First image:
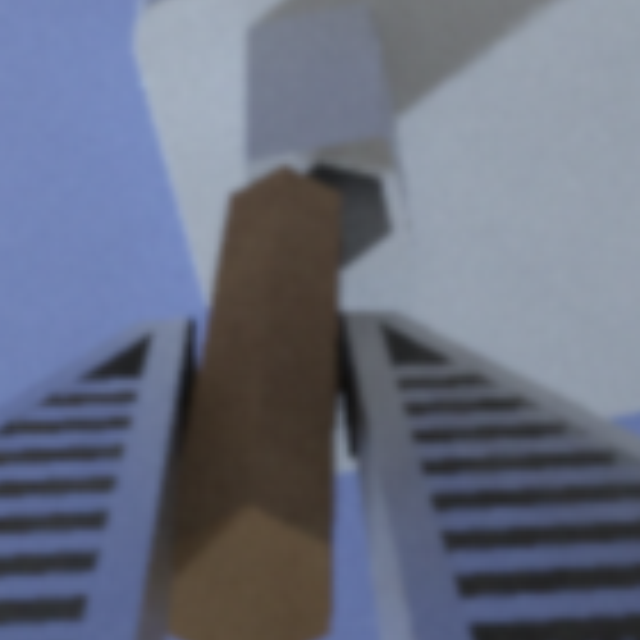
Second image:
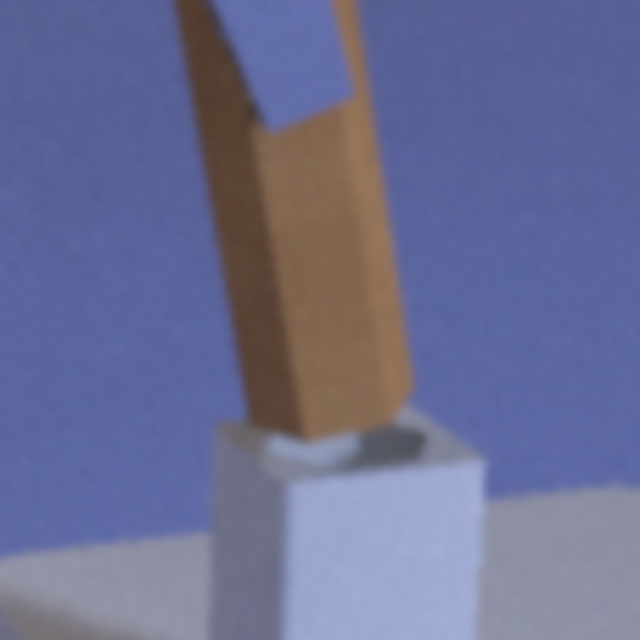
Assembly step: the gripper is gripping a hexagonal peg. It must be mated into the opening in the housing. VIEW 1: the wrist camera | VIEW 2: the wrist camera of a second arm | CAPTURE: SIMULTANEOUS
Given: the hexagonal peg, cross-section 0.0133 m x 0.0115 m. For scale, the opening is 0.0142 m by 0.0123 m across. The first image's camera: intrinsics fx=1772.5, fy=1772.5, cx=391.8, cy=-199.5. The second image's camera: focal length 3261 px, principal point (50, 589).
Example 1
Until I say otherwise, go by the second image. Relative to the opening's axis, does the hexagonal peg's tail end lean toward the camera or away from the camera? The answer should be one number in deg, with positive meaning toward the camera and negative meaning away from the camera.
+6
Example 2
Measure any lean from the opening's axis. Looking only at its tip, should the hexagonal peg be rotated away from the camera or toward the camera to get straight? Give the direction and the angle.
Toward the camera, 6°
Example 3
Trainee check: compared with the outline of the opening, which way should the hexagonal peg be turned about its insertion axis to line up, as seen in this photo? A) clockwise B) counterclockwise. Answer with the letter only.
B
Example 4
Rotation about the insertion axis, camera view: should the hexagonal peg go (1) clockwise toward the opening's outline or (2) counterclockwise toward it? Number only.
2
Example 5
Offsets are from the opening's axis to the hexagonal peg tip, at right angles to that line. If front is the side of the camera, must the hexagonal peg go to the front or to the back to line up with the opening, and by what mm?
To the back, 5.4 mm.
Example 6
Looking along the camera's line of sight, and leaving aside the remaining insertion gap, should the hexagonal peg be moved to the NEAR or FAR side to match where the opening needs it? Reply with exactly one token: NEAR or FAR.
FAR
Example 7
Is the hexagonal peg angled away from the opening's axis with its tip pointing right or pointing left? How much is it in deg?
11° right
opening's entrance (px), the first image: (331, 216)
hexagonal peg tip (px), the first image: (285, 224)
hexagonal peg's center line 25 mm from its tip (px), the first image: (273, 341)
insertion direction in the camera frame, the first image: [-0.07, -0.38, 0.92]
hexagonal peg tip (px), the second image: (331, 407)
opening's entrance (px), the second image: (347, 441)
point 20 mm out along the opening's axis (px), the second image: (357, 197)
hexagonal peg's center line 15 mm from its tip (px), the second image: (302, 228)
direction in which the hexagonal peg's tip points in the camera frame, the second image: [0.19, 0.88, 0.43]
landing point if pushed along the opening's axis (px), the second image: (329, 462)
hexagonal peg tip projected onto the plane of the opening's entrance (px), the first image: (284, 198)
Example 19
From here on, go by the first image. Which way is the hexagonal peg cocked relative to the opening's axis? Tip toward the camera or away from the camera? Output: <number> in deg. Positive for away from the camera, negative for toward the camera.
+12
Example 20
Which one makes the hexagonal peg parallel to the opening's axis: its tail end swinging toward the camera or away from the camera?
away
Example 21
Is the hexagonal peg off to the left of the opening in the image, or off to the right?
It's off to the left.
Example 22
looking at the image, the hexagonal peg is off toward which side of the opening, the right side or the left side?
the left side
